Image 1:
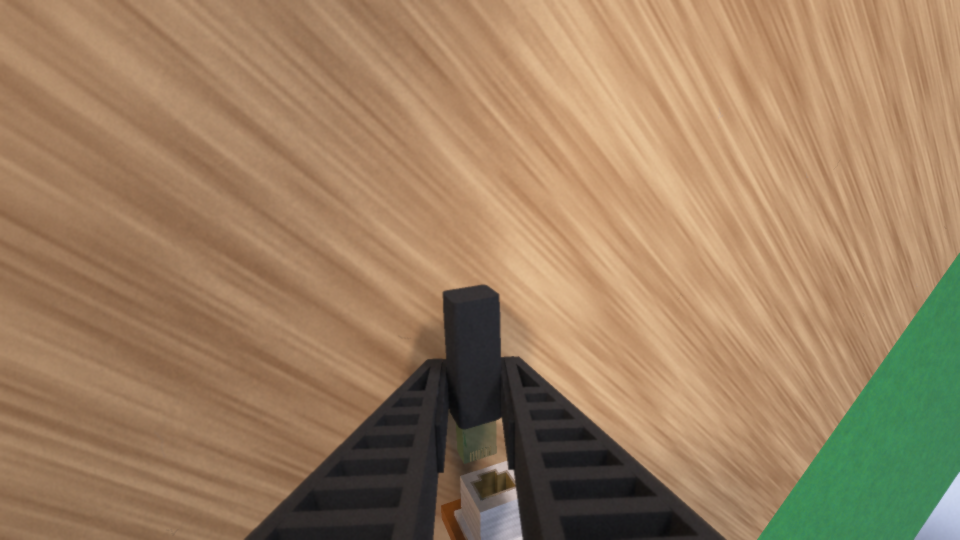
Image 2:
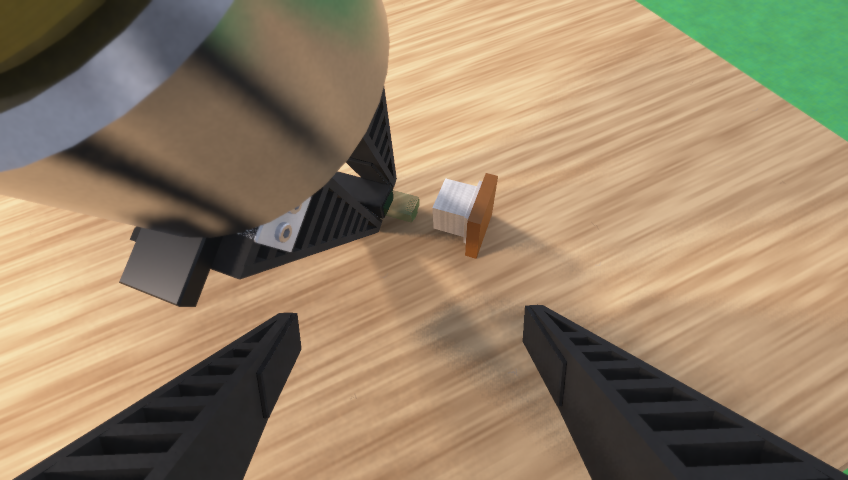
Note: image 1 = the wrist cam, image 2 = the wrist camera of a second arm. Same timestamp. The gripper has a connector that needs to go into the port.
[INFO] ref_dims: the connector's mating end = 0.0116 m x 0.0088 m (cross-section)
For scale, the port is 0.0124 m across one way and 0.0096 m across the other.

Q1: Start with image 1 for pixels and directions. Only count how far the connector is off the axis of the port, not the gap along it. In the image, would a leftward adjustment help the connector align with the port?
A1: No

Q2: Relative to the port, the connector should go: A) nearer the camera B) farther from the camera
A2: A

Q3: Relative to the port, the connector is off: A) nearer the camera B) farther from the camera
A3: B

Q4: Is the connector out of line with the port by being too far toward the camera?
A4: No

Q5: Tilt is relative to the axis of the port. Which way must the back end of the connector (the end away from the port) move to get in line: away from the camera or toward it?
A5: Away from the camera

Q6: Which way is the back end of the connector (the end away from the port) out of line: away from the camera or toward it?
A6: Toward it
